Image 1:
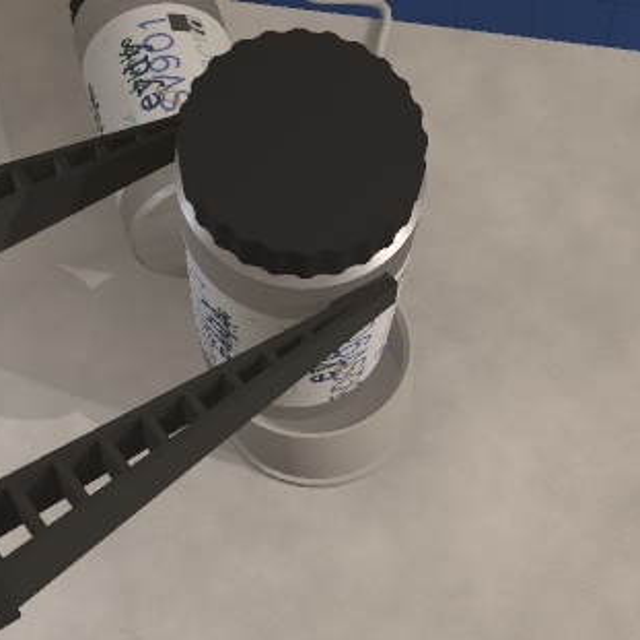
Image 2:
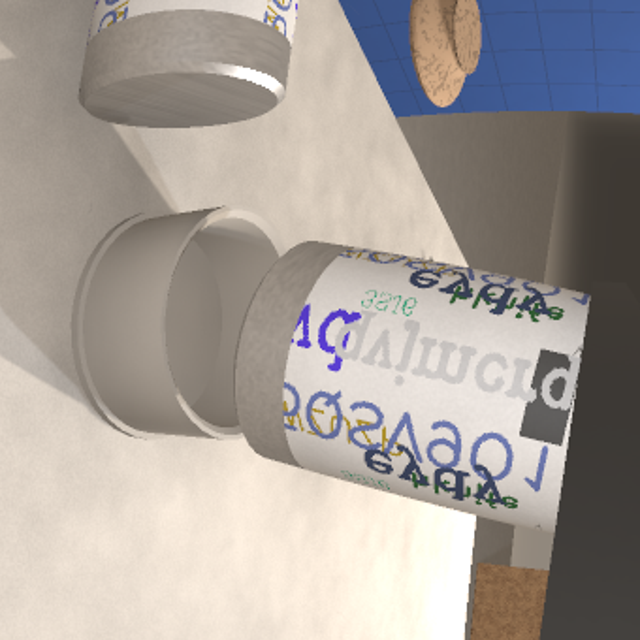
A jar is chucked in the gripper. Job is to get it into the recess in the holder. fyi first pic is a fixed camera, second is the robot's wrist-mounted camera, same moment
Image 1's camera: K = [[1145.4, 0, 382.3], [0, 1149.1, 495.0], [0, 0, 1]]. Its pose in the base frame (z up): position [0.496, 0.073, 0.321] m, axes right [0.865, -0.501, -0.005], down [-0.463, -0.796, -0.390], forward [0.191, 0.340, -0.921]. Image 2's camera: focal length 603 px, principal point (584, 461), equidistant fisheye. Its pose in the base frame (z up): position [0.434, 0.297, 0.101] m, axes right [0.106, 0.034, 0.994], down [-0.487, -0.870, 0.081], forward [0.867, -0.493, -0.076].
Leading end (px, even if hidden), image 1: (292, 334)
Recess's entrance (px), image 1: (313, 346)
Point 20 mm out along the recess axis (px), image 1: (309, 314)
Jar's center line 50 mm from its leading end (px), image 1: (296, 264)
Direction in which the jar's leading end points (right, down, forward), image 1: [-0.10, 0.24, 0.97]
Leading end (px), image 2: (290, 349)
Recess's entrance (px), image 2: (240, 322)
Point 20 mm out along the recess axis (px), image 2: (297, 321)
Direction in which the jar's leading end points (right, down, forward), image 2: [-0.97, -0.24, -0.03]
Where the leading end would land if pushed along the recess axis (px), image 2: (226, 349)
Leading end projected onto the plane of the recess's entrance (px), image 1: (298, 369)

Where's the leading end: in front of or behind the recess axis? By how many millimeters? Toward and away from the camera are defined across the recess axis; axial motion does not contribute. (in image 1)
In front, 7.9 mm

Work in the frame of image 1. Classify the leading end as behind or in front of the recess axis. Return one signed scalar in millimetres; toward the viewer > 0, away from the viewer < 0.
7.9

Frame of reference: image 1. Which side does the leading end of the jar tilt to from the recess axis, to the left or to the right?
Left

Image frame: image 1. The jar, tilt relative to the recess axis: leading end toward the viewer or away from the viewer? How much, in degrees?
Away, 10°

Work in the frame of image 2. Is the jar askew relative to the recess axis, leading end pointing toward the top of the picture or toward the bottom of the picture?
Up

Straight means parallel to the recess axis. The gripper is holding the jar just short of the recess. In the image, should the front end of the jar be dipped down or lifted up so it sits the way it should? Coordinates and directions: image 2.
down
